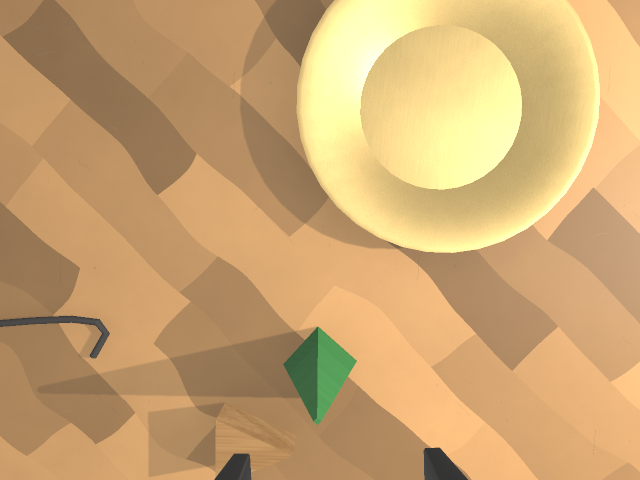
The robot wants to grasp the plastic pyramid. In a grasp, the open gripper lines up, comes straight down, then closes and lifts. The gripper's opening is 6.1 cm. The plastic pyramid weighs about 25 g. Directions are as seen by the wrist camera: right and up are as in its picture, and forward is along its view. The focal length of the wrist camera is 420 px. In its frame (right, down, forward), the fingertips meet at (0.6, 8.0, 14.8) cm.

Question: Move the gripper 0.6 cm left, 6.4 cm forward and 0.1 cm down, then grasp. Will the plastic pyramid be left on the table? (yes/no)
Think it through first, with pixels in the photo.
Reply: Open fingertips: (260, 402) and (381, 398)
Their height above the table: 5.1 cm
Way in: clear.
The fingers overlap it by 2.2 cm from their tips.
Width at the pads: 1.5 cm
Once gripped, the pads press on it about 15° from head-on.
Weight: about 25 g
Center of mass: (319, 375), 0.0 cm horizontally from the middle of where it's gripped
The pads can hold that.
Answer: no
